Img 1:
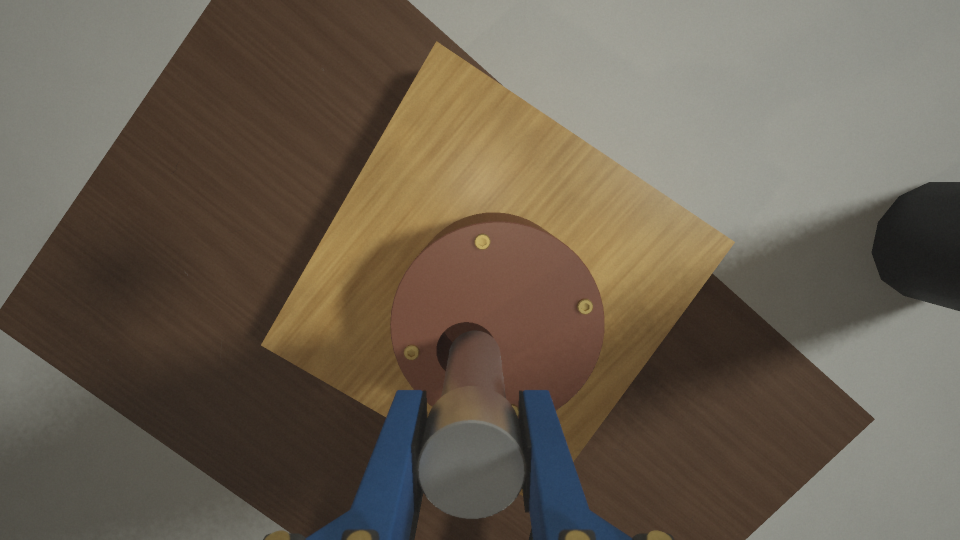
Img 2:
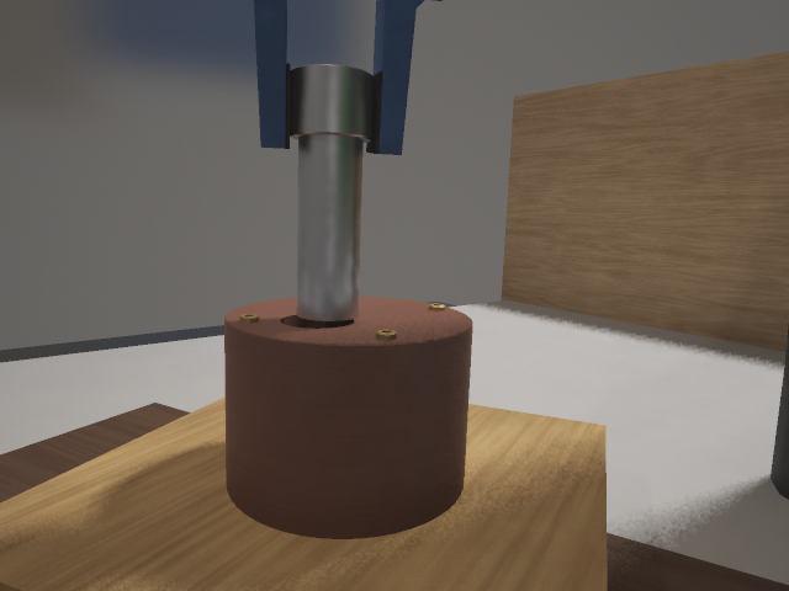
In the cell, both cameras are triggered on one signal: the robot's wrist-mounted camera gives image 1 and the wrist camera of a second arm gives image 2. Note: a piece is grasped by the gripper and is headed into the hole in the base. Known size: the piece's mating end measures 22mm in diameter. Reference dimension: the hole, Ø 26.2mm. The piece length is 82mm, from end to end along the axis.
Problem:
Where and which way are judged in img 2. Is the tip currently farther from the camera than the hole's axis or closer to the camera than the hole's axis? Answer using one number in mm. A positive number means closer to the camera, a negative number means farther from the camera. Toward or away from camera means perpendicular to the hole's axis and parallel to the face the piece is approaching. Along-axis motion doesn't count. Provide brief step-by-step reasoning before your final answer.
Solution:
Img 2: tip at (328, 314), hole at (317, 320)
Img 1: tip at (474, 355), hole at (466, 351)
Let g be the gap along the axis, d the offset away from img 2's camera, and s the offset to the right in img 2
s ≈ 3.7 mm
In img 2 it looks 2.0 mm out along the axis: 0.98 g + 0.2 d = 2.0
In img 1 it looks 1.4 mm out along the axis: 0.35 g - 0.94 d = 1.4
Solving: g = 2.2 mm, d = -0.7 mm
Answer: 0.7
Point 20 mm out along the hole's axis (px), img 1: (465, 369)
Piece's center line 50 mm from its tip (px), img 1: (473, 411)
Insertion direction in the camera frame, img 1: [0.00, -0.18, 0.98]
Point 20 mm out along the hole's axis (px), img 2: (318, 264)
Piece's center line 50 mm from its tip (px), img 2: (330, 172)
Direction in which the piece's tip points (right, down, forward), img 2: [-0.03, 0.99, 0.14]
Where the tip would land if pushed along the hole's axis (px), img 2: (327, 321)
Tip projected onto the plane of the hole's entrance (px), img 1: (474, 353)
